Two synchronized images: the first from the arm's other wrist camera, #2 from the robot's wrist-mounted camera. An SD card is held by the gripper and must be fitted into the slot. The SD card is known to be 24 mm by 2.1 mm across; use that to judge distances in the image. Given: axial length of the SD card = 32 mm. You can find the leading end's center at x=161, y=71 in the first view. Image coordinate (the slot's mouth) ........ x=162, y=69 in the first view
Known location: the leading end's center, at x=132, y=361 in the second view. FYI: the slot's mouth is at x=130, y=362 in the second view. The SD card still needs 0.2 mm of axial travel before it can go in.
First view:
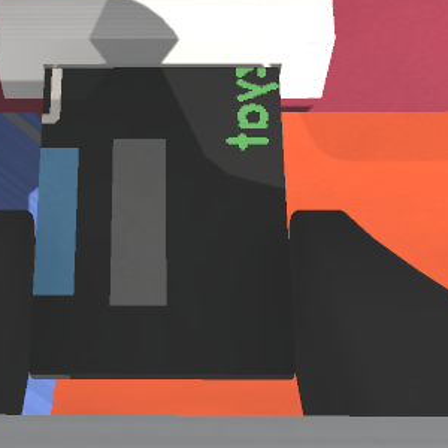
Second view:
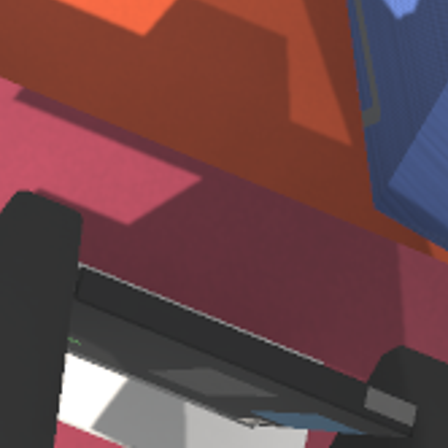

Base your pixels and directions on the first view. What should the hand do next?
It's lined up and straight, so slide it straight in.
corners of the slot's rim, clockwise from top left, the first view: x=43, y=63, x=282, y=63, x=280, y=75, x=45, y=76
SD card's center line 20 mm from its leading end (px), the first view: x=161, y=252
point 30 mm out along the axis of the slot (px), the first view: x=163, y=353
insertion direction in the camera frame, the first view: [0.01, -0.88, 0.48]
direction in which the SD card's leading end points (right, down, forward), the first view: [0.01, -0.88, 0.48]
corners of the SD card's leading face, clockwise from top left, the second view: x=11, y=298, x=260, y=400, x=253, y=425, x=2, y=322
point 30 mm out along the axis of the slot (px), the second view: x=236, y=353
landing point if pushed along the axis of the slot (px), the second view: x=132, y=361
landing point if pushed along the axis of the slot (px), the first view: x=161, y=70
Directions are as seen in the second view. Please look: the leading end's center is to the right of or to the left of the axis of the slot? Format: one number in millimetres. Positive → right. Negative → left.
0
